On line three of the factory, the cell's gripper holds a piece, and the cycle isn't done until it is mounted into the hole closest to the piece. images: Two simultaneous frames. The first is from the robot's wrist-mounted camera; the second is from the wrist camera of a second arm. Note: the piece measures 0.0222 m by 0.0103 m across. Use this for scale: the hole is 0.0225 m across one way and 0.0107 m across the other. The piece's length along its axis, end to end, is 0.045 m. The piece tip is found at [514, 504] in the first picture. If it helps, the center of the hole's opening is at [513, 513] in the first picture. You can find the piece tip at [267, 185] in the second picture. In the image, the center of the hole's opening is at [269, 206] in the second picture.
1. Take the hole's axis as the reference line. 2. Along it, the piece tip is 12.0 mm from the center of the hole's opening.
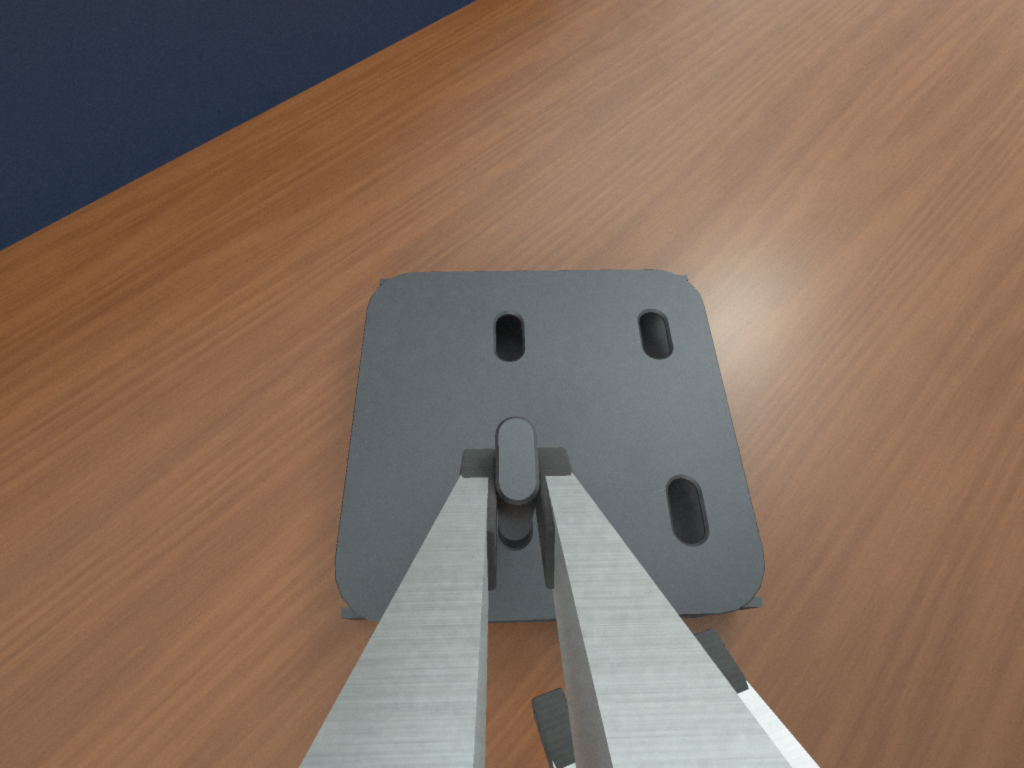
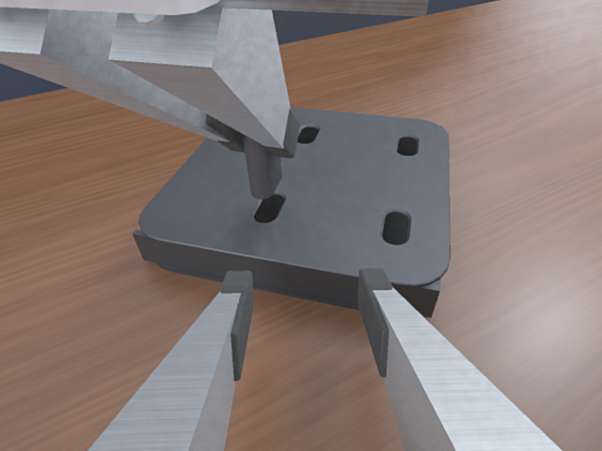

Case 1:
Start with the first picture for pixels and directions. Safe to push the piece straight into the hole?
Yes. It's lined up and straight, so guide it straight in.
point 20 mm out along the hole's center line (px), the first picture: [514, 498]
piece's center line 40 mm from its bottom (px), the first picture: [516, 464]
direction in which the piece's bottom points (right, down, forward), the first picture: [-0.01, 0.46, 0.89]
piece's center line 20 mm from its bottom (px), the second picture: [262, 147]
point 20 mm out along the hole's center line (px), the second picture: [265, 171]
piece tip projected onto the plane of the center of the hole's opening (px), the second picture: [269, 206]
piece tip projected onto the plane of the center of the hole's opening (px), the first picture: [513, 513]
